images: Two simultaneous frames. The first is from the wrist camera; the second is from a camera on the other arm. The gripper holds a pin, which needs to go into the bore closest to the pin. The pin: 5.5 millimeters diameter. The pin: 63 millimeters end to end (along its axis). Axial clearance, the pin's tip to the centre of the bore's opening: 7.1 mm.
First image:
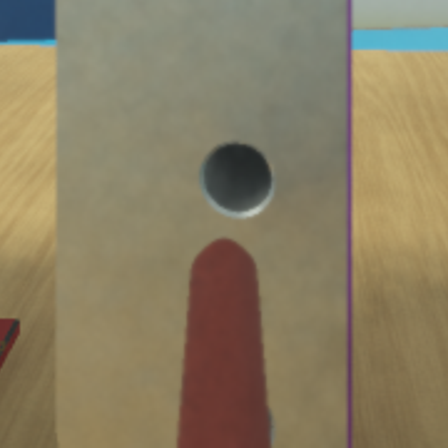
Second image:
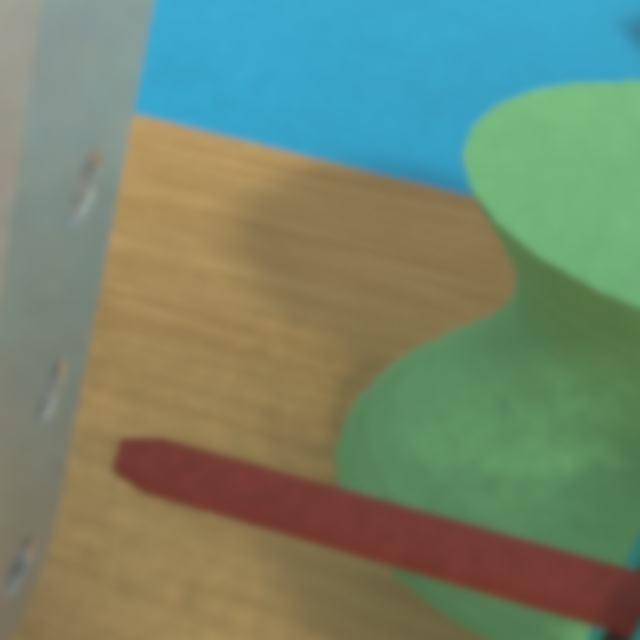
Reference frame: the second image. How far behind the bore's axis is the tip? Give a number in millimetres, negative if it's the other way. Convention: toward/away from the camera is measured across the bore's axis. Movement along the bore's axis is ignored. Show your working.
The second image: tip at (116,455), bore at (50,392)
The first image: tip at (223,257), bore at (237,179)
Let g be the gap along the axis, d the offset away from the second image's camera, and s the offset downward in the second image
s ≈ 3.3 mm
In the second image it looks 7.5 mm out along the axis: 0.98 g + 0.22 d = 7.5
In the first image it looks 1.0 mm across the axis (right is positive): 0.92 d - 0.39 s = 1.0
Solving: g = 7.1 mm, d = 2.5 mm
Answer: 2.5

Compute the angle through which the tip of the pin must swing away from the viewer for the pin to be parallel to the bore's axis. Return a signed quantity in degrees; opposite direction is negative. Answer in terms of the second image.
6

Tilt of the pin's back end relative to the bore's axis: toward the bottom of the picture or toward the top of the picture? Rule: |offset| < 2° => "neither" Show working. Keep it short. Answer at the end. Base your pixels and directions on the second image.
Tip at (116,455)
30 mm back along its center line: (467,555)
If it were straight, that would be at (460,586)
The difference has a component of 30.6 px toward the top of the picture
At about 11.84 px/mm, that's 30.6 / 11.84 = 2.6 mm
Its back end leans asin(2.6 / 30) = 5° that way, so its tip points toward the bottom of the picture
Answer: up

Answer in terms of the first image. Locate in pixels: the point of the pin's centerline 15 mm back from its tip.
(223,354)

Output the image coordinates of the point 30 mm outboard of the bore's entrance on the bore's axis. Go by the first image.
(178,356)

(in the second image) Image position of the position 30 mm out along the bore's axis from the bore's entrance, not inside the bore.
(385,516)

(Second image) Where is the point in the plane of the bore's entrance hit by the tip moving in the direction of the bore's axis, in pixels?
(43,427)

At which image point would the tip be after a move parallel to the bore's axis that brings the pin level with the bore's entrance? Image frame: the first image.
(234,223)
